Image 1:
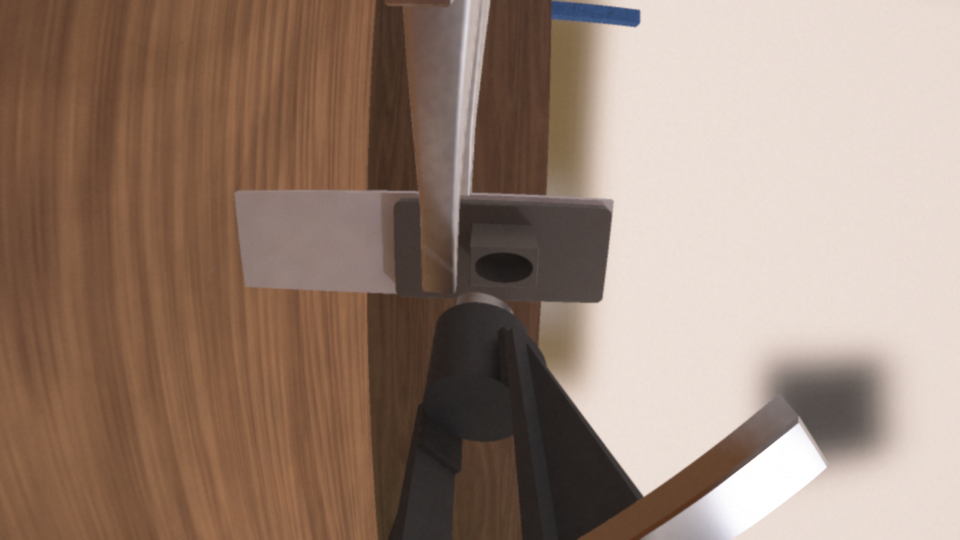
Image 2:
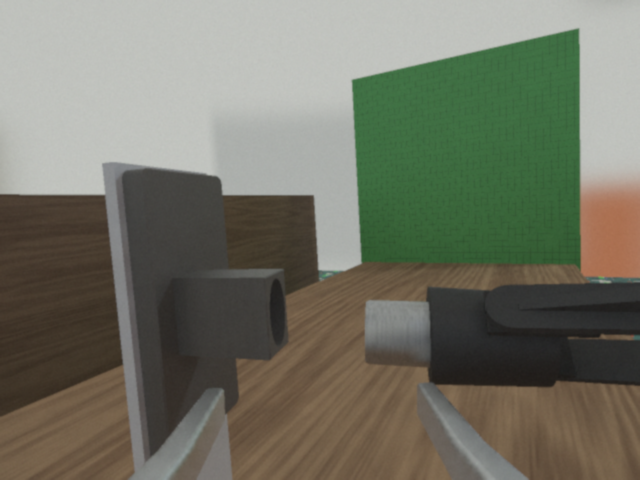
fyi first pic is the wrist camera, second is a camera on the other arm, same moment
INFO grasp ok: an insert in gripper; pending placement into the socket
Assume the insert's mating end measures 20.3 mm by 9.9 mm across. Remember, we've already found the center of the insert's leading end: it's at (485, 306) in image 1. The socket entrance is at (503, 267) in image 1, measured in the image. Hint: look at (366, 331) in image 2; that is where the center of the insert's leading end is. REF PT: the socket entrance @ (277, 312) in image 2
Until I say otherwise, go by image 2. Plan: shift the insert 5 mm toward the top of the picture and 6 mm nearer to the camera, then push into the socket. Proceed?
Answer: No. Swing the insert's tail end 6 degrees nearer to the camera, pivoting on its tip. Roll it 19 degrees anticlockwise, as seen from its tail end. Then make that move, and slide it straight in.
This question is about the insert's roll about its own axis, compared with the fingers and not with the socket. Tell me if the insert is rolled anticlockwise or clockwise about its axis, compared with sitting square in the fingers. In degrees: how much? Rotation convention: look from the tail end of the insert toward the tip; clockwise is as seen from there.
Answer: 26 degrees anticlockwise
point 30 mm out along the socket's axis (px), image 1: (506, 298)
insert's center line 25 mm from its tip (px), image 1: (481, 347)
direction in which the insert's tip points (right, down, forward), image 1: [0.06, -0.44, 0.90]
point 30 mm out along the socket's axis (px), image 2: (365, 314)
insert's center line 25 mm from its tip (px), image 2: (445, 334)
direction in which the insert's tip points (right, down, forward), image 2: [-0.98, 0.00, 0.19]
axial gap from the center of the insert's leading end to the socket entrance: 29 mm
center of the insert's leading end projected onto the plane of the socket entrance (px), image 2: (283, 328)
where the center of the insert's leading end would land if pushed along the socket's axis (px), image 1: (486, 275)
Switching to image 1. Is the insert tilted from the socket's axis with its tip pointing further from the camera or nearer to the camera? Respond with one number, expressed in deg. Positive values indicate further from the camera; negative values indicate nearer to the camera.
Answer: -5
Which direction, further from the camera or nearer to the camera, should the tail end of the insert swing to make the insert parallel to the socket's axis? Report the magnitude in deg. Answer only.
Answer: 5 degrees nearer
